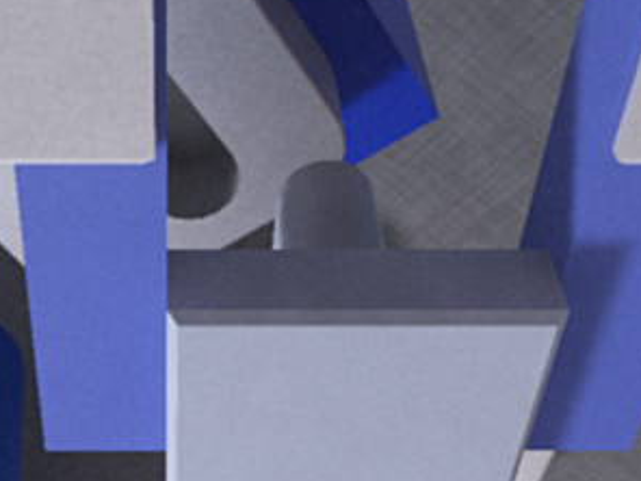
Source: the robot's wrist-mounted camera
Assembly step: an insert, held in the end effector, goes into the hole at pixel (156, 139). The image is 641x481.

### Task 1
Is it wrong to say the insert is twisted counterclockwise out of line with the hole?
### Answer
Yes

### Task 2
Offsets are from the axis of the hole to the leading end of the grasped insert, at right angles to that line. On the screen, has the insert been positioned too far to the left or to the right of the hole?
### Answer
It has been positioned too far to the right.

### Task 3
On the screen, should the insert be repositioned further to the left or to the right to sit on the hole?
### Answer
It should be repositioned further to the left.

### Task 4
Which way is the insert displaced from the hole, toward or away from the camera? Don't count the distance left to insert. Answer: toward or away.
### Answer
away
